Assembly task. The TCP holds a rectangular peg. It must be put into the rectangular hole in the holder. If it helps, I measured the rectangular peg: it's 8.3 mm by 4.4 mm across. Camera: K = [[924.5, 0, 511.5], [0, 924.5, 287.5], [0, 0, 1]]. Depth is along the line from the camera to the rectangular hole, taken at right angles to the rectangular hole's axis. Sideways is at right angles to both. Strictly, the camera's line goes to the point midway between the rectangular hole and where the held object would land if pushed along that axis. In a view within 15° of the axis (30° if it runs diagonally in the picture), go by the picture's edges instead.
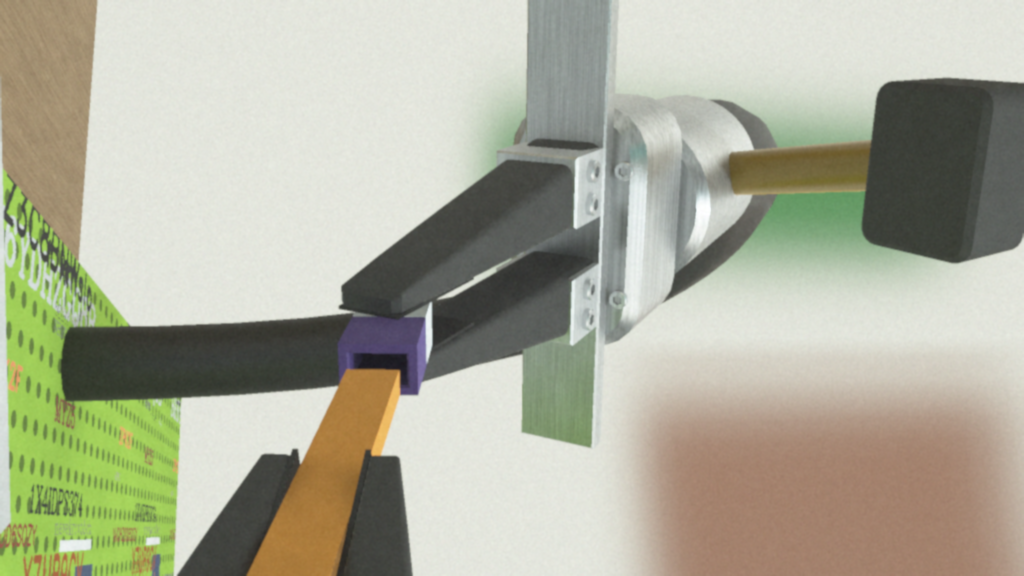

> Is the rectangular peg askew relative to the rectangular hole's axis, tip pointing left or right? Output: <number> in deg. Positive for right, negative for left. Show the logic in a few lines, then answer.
Tip at [373, 381]
50 mm back along its center line: [300, 565]
If it were straight, that would be at [300, 565]
The difference has a component of 0.0 px right
At about 9.45 px/mm, that's 0.0 / 9.45 = 0.0 mm
Its back end leans asin(0.0 / 50) = 0° that way
Answer: 0
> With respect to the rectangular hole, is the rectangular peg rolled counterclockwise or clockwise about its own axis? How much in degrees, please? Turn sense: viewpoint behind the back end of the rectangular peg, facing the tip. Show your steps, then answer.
Across its tip, its midline runs from [350, 381] to [397, 381]
Matched to the rectangular hole, that would run from [350, 381] to [397, 381]
So it's rolled about 0°
Answer: 0°
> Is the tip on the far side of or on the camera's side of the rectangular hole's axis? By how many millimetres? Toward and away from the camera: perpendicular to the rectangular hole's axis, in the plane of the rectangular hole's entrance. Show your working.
Tip at [373, 381], rectangular hole at [378, 369]
Gap along the axis ≈ 4.8 mm
Pushed straight in, it lands at [378, 369]
Its miss has a component of 0.0 px towards the camera
Scale that way ≈ 5.66 px/mm
Offset = 0.0 / 5.66 = 0.0 mm
Answer: 0.0 mm
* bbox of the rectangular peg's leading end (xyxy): [349, 370, 397, 391]
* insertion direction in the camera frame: [0.01, -0.30, 0.96]
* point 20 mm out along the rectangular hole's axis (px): [357, 423]
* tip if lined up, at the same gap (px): [373, 381]
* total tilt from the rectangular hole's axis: 0°
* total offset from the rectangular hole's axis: 0.0 mm
